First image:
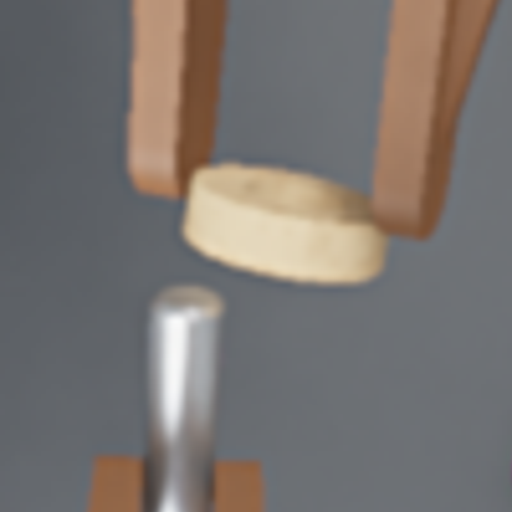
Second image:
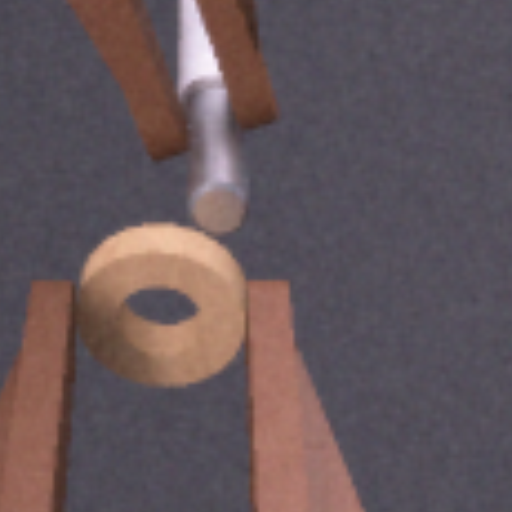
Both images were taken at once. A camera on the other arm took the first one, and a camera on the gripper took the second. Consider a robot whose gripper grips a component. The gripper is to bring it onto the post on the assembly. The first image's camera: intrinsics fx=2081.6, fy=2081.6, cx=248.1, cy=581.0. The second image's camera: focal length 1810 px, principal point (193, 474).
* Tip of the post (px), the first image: (188, 297)
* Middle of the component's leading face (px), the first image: (283, 251)
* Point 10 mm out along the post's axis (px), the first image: (193, 179)
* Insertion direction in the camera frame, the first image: [-0.06, 0.87, 0.49]
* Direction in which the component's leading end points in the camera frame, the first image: [-0.18, 0.91, 0.39]
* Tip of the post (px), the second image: (219, 211)
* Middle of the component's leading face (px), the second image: (164, 291)
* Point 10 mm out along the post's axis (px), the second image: (220, 260)
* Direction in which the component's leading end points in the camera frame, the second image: [0.08, -0.69, 0.72]
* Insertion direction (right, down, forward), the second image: [0.00, -0.58, 0.82]
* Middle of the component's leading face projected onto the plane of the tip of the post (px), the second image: (164, 279)
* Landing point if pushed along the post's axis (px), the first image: (281, 279)

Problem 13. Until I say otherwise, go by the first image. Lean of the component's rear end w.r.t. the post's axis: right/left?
Right

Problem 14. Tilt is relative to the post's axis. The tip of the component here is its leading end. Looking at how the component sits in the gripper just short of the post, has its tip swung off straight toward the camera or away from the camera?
Its tip has swung 6° toward the camera.

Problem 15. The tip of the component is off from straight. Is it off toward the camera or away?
toward

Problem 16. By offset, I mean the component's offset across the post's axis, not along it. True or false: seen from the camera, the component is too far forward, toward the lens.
False

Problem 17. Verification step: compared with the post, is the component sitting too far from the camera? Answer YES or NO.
YES

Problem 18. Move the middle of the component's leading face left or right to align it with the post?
Left

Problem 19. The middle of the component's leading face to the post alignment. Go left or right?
Left

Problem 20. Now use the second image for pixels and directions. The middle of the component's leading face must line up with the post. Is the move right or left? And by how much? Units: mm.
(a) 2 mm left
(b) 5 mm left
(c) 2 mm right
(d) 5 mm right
d

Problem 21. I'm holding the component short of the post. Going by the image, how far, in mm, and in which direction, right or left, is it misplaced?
5 mm, left
